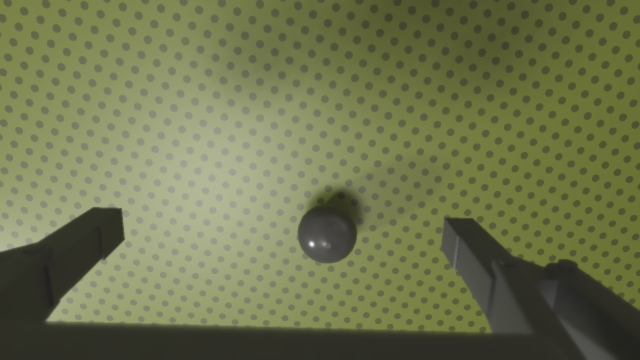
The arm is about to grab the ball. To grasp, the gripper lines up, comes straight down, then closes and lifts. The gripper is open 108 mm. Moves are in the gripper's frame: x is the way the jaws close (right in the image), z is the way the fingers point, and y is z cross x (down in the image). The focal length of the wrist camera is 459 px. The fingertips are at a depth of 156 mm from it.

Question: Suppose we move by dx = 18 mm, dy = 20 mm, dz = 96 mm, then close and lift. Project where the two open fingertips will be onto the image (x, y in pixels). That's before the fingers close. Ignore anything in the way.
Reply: [231, 193] and [427, 198]

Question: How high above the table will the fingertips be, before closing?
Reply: 23 mm

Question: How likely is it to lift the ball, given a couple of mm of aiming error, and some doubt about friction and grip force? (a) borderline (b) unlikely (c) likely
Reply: b

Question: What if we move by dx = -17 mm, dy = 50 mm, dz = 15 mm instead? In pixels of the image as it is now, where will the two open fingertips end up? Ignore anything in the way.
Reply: [106, 325] and [376, 333]

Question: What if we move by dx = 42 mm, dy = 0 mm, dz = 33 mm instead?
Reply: [259, 196] and [522, 204]
